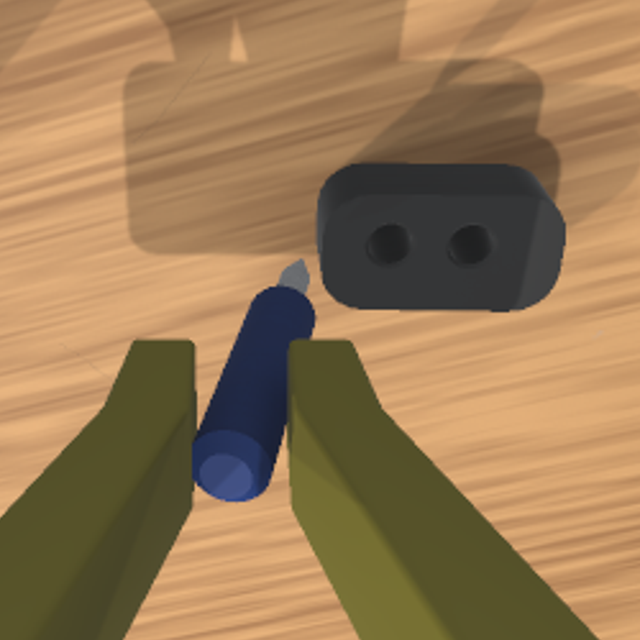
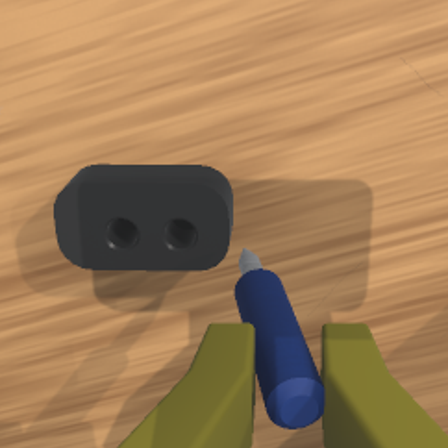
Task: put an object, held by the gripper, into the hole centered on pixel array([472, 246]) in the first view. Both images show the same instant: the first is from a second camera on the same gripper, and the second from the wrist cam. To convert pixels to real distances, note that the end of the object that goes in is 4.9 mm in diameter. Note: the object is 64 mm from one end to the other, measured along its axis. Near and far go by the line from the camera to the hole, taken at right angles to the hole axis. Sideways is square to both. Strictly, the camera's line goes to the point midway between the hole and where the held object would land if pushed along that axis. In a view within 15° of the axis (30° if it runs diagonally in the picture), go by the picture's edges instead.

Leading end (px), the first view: [301, 260]
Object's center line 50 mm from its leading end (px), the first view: [247, 415]
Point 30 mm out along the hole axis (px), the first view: [510, 331]
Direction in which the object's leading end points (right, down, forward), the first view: [0.22, -0.44, 0.87]
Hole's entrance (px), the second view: [121, 234]
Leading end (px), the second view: [244, 249]
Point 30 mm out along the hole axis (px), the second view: [93, 286]
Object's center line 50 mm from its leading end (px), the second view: [283, 365]
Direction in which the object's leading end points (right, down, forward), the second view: [-0.16, -0.47, 0.87]
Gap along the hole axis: 7.6 mm
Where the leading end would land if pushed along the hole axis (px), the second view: [246, 237]
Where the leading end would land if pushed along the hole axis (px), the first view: [299, 241]
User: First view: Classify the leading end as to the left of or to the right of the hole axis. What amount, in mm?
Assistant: Left, 28.9 mm
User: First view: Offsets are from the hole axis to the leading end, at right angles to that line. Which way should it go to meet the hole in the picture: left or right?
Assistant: Right
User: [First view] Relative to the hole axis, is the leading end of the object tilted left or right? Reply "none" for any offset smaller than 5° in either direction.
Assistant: Right
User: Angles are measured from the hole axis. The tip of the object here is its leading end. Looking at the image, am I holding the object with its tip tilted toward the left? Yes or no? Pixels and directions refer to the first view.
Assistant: No
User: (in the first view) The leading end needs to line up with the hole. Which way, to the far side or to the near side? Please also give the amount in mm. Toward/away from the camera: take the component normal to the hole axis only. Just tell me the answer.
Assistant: Far side, 10.3 mm
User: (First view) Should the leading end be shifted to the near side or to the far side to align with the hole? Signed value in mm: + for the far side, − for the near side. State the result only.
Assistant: 10.3
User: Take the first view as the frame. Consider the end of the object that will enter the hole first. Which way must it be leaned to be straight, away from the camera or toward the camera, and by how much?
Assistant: Toward the camera, 6°
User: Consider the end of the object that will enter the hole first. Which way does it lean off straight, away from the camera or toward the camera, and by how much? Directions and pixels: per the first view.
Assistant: Away from the camera, 6°
